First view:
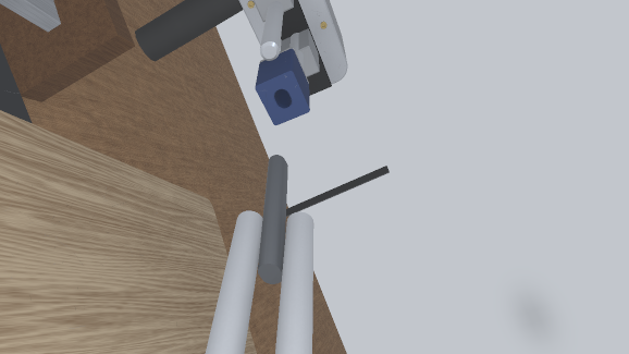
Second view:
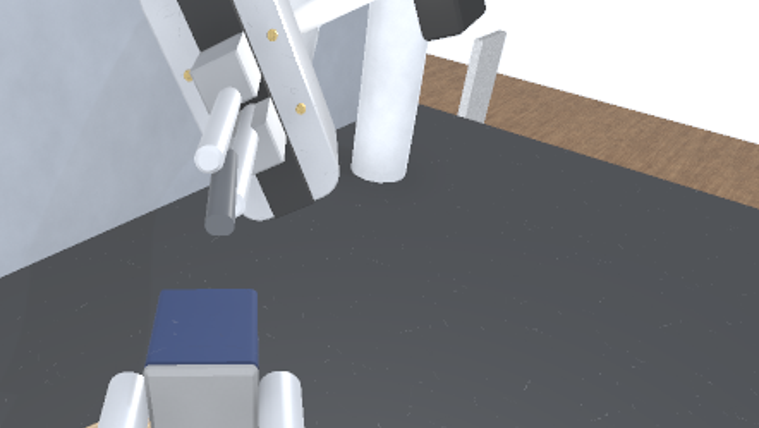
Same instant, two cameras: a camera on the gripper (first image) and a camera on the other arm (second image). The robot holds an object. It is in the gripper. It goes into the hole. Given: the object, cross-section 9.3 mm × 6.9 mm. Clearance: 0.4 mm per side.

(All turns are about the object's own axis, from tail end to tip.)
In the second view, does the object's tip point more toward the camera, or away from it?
toward
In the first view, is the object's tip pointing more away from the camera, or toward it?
away
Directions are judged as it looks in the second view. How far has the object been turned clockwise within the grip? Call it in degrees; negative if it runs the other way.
24
